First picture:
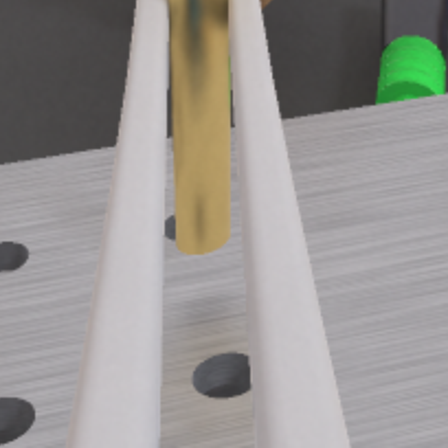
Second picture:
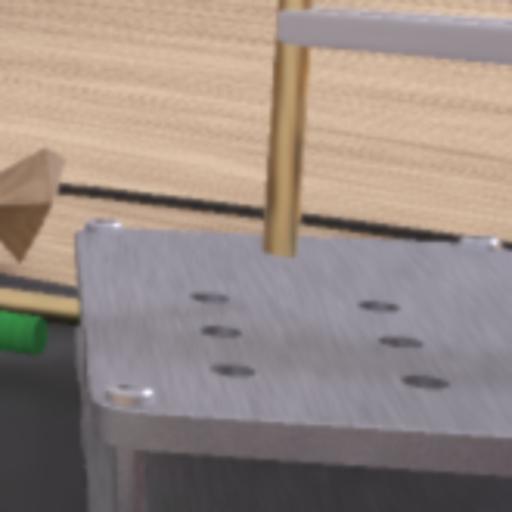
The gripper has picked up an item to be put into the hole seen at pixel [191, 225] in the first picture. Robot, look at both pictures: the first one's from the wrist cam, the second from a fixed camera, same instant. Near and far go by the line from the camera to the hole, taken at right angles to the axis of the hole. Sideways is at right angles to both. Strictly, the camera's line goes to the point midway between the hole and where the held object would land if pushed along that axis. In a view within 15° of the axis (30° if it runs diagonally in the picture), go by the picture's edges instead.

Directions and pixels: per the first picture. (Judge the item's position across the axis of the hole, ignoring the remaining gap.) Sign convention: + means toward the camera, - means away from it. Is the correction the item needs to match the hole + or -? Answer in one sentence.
The correction is -.

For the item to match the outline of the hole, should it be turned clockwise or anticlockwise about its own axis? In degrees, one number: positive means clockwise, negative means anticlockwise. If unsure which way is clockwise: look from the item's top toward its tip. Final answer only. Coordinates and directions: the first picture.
12

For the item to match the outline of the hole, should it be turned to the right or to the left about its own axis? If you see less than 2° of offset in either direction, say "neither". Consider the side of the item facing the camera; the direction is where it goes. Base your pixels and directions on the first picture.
Left

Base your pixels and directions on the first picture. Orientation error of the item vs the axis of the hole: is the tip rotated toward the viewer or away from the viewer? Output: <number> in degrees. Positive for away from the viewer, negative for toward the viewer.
4

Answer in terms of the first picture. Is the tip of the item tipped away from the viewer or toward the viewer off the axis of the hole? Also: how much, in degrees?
Away, 4°

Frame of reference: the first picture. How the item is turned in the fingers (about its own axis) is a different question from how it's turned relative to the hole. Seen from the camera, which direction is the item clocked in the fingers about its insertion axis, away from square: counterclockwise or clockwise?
counterclockwise

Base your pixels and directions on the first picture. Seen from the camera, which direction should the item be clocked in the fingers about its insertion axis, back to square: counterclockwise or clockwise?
clockwise
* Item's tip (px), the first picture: (203, 237)
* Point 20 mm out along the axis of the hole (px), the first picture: (186, 120)
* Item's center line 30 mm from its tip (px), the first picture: (200, 71)
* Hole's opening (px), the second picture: (209, 297)
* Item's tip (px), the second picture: (279, 252)
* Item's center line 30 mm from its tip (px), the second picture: (290, 79)
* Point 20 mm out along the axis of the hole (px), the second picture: (207, 182)
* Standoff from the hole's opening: 8.4 mm
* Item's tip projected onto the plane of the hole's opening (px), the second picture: (280, 301)
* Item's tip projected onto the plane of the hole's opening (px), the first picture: (205, 282)

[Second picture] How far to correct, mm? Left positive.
11.3 mm
